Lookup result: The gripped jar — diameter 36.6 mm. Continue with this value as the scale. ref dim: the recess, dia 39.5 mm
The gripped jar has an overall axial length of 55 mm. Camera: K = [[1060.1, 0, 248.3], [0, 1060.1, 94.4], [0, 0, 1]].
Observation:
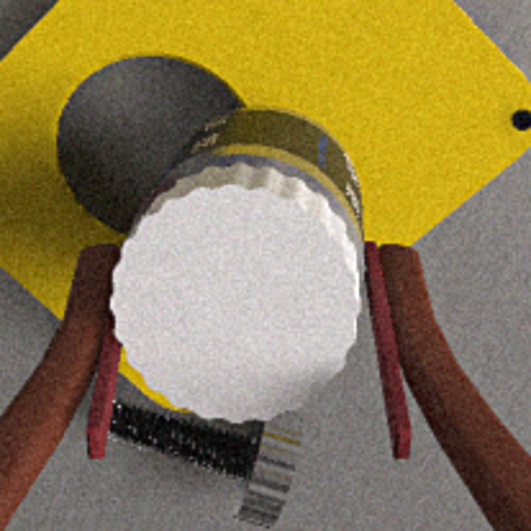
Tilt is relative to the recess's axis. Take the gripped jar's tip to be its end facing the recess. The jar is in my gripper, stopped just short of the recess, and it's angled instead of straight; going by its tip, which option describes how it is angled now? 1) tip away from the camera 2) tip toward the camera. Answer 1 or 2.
1
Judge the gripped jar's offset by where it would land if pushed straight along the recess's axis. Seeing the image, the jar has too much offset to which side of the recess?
The right
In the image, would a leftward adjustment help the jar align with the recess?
Yes
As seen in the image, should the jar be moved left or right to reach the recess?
Left
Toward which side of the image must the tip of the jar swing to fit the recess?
Left
